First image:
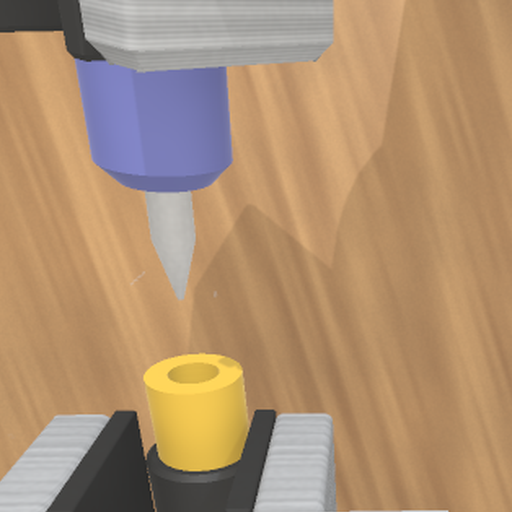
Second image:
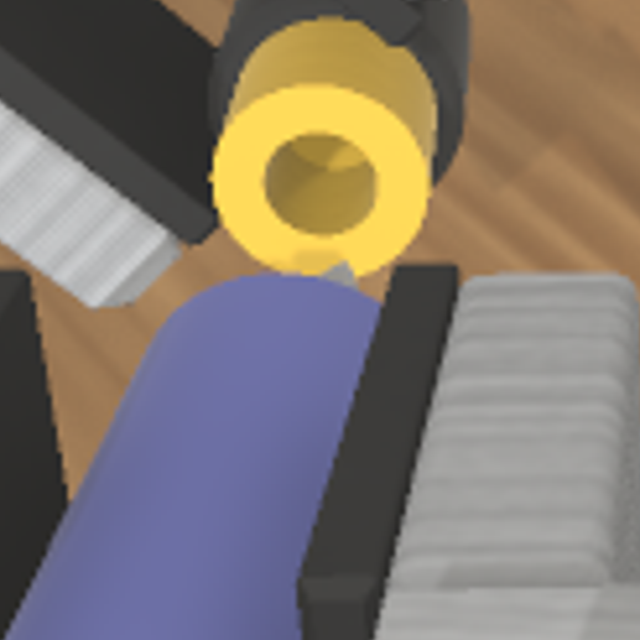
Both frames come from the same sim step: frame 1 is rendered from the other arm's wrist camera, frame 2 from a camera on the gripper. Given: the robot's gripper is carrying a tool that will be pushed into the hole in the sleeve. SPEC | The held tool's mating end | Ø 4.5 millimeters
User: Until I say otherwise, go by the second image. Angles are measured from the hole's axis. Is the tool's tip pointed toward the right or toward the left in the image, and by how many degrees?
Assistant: Toward the right, 4°
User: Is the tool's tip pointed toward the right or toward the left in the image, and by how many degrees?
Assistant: Toward the right, 4°
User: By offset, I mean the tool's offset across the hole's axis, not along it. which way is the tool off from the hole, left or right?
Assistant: right
